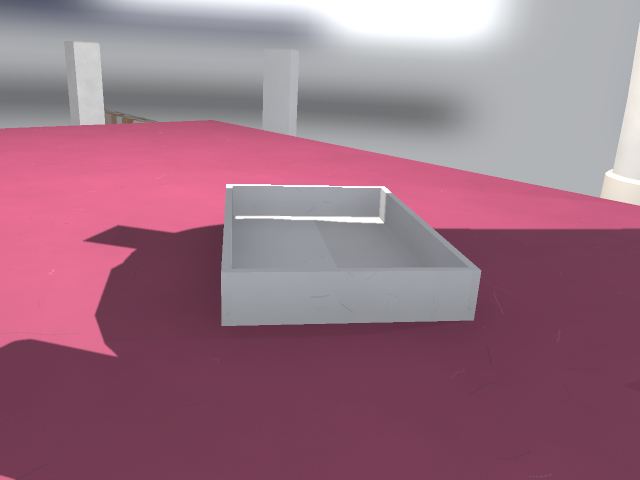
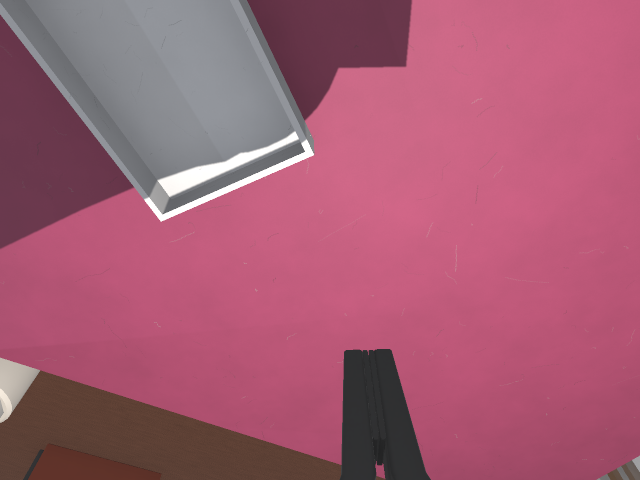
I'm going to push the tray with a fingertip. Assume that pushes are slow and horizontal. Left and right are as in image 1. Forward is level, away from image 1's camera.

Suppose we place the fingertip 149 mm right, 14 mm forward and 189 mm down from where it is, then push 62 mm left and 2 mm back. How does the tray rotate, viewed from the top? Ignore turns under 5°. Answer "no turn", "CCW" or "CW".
CCW
